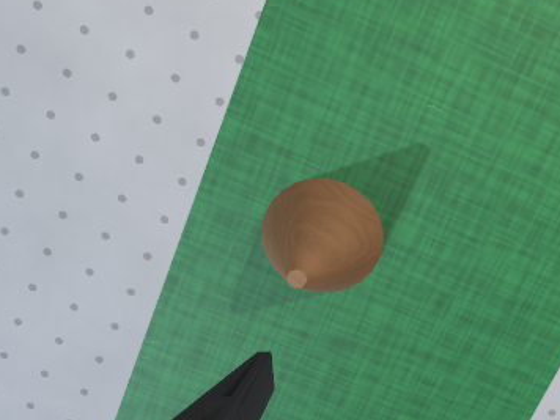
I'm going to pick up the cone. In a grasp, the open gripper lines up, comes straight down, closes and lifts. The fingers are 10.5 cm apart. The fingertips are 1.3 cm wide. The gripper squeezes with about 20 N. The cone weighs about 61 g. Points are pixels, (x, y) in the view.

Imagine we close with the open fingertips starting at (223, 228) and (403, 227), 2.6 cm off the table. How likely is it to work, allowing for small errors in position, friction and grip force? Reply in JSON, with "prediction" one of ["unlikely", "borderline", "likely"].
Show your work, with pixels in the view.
Way in: clear.
The fingers overlap it by 2.1 cm from their tips.
They meet a corner or a slope.
That's too steep for friction to hold.
Answer: {"prediction": "unlikely"}
